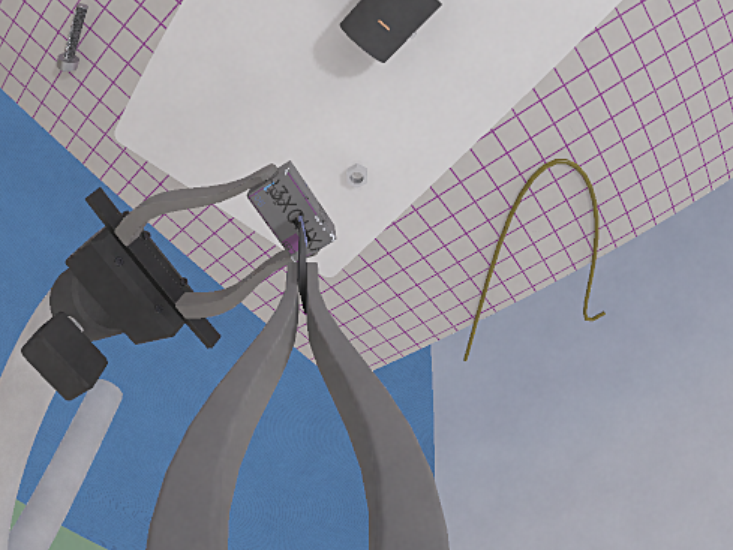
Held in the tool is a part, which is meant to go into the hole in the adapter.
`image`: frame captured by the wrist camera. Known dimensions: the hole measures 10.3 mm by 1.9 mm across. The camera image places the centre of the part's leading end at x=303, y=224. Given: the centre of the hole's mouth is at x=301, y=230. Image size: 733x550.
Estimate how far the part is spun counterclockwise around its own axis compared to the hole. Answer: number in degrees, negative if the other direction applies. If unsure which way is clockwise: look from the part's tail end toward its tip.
-22
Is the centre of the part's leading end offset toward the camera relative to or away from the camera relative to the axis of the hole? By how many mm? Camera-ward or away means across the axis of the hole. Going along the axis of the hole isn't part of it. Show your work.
Tip at x=303, y=224, hole at x=301, y=230
Gap along the axis ≈ 1.9 mm
Pushed straight in, it lands at x=303, y=222
Its miss has a component of 8.0 px toward the camera
Scale that way ≈ 2.59 px/mm
Offset = 8.0 / 2.59 = 3.1 mm
Answer: 3.1 mm toward
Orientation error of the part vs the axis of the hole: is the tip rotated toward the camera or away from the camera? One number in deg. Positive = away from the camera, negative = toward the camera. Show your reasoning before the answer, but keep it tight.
Tip at x=303, y=224
50 mm back along its center line: x=302, y=286
If it were straight, that would be at x=299, y=289
The difference has a component of 2.9 px toward the camera
At about 3.4 px/mm, that's 2.9 / 3.4 = 0.9 mm
Its tail end leans asin(0.9 / 50) = 1° that way, so its tip points away from the camera
Answer: +1
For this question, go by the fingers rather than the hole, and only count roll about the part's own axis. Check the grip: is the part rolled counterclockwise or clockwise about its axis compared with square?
counterclockwise
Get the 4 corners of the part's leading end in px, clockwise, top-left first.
x=299, y=212, x=301, y=212, x=306, y=236, x=304, y=236
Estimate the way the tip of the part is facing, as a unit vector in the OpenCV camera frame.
[0.02, -0.43, 0.90]
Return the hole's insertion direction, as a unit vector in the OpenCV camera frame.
[0.04, -0.44, 0.90]
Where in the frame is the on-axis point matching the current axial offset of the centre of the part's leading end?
x=301, y=232
